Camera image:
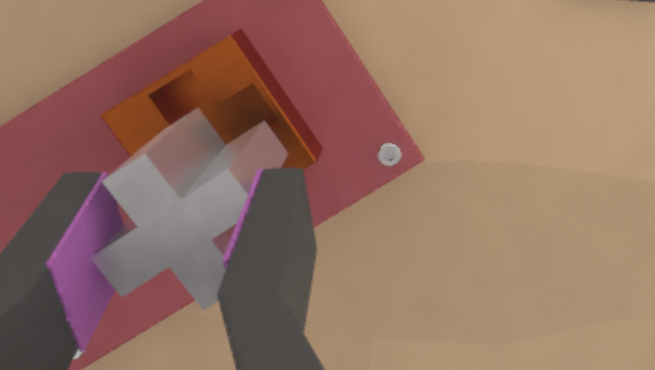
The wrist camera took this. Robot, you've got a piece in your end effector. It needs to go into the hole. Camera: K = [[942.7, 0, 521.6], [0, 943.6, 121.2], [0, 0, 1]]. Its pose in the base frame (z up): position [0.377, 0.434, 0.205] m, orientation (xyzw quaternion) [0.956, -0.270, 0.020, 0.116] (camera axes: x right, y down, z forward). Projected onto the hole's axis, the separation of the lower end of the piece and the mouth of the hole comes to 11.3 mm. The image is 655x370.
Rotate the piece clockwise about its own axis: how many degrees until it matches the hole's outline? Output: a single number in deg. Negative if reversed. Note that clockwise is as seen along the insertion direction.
1
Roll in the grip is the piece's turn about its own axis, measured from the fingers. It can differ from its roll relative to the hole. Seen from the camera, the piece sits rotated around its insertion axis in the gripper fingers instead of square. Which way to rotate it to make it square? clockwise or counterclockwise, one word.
clockwise
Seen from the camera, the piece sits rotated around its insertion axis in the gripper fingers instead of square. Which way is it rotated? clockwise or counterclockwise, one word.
counterclockwise
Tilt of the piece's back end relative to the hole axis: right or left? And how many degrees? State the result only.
right, 1°
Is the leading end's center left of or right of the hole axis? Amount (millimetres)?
right, 4 mm
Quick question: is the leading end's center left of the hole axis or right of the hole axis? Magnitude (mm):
right, 4 mm
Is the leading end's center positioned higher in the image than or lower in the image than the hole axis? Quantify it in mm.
lower, 4 mm
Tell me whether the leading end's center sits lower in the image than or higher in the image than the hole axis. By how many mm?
lower, 4 mm
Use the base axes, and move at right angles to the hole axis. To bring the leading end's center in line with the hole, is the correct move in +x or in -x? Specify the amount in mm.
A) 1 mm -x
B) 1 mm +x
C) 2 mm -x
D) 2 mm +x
C
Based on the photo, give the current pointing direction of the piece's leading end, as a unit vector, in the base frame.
[-0.02, 0.00, -1.00]
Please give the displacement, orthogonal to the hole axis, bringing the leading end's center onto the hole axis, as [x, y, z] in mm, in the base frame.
[-1.6, 5.6, 0.0]
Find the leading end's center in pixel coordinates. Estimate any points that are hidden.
[221, 172]
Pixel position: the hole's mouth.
[209, 139]
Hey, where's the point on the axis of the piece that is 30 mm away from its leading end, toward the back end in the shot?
[184, 220]
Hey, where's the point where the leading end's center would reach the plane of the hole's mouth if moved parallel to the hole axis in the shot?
[232, 157]
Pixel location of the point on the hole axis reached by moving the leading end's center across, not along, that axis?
[196, 152]
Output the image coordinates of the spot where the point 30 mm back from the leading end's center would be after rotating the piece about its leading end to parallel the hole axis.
[181, 222]
